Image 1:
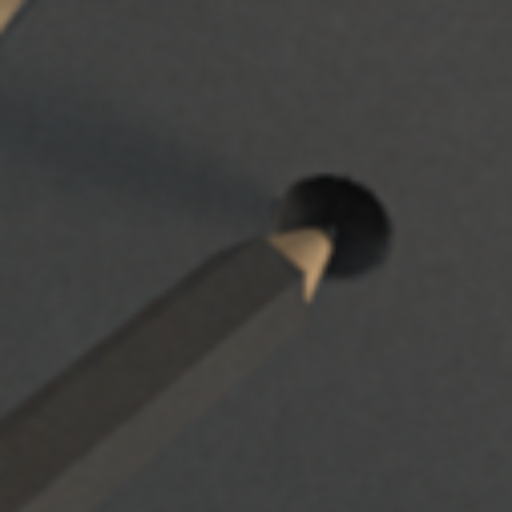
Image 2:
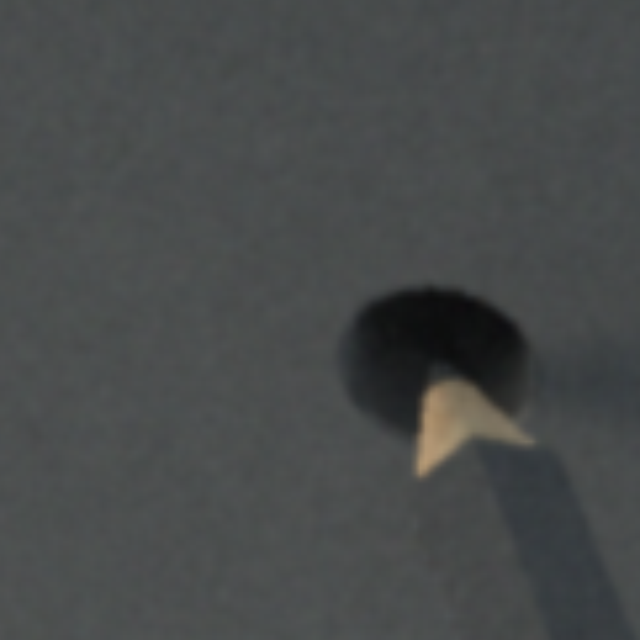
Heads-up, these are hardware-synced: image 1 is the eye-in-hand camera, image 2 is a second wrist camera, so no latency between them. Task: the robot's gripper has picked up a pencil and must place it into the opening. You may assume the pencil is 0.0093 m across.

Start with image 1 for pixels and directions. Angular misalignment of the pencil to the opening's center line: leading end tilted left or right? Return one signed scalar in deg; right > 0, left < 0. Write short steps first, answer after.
Leading end at [330, 231]
30 mm back along its center line: [154, 374]
If it were straight, that would be at [251, 426]
The difference has a component of 108.8 px left
At about 13.32 px/mm, that's 108.8 / 13.32 = 8.2 mm
Its rear end leans asin(8.2 / 30) = 16° that way, so its leading end points right
So: 16
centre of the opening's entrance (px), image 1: [331, 228]
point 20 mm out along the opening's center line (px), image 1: [280, 352]
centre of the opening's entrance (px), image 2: [440, 368]
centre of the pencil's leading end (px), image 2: [439, 369]
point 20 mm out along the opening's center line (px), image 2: [414, 575]
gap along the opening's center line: 0.3 mm
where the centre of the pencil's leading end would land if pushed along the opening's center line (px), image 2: [439, 366]
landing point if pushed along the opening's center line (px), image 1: [331, 229]

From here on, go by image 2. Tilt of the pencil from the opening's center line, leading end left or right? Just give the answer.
left
